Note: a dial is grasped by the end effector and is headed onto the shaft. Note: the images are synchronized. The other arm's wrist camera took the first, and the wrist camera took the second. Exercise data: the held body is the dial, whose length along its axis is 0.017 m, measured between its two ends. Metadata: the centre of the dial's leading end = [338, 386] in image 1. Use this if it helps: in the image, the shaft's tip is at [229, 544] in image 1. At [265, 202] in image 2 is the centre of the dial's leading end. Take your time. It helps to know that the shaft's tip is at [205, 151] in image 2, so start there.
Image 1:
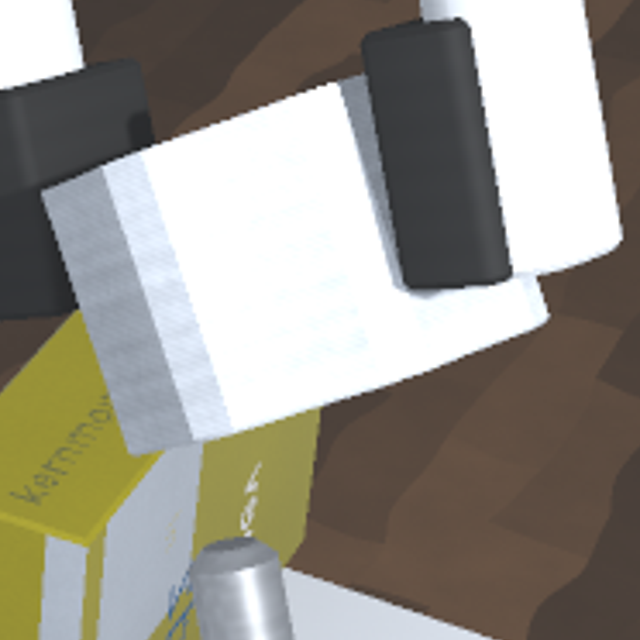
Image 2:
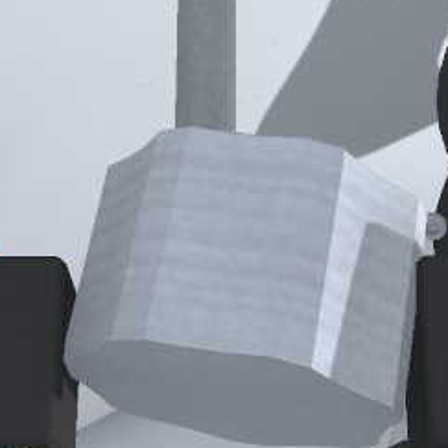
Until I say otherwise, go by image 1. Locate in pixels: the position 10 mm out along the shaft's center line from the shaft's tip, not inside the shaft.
[199, 390]
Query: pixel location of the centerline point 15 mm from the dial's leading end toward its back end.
[261, 158]
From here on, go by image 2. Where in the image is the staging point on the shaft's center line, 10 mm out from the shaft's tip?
[204, 251]
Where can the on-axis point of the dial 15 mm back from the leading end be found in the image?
[234, 371]
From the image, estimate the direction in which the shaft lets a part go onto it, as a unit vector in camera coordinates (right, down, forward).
[0.01, -0.91, 0.42]
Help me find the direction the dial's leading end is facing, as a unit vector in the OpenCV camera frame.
[0.18, -0.89, 0.41]
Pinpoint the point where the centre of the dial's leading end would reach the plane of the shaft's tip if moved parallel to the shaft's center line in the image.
[264, 116]
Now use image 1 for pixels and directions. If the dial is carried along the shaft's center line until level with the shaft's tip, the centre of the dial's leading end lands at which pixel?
[362, 515]
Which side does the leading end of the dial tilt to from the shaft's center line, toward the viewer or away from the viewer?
Toward
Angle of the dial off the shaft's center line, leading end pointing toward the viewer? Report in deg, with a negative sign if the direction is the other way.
7
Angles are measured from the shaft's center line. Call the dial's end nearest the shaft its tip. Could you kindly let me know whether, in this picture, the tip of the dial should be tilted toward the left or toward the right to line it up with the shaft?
The tip should be tilted toward the left.
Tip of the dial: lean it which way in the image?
Left
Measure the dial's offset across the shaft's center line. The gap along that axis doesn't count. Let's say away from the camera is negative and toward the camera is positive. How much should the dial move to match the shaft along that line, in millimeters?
+1 mm
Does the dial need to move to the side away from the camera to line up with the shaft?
No
